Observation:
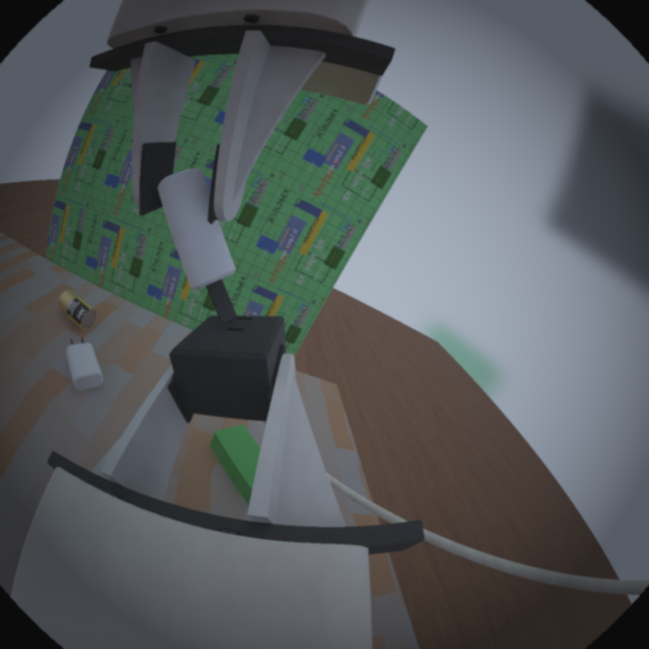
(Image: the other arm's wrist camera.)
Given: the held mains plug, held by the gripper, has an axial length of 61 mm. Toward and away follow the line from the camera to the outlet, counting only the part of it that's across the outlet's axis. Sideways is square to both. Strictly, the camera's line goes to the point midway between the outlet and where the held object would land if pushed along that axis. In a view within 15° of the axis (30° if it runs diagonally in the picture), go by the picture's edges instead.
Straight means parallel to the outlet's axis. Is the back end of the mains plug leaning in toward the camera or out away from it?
away
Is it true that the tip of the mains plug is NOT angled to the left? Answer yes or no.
yes
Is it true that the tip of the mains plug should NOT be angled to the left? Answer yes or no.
no
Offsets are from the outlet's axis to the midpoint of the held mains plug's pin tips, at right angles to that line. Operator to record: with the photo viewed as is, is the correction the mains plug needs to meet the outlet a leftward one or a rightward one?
Rightward
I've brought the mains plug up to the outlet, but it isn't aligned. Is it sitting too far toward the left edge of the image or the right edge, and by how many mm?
The left edge, 5 mm
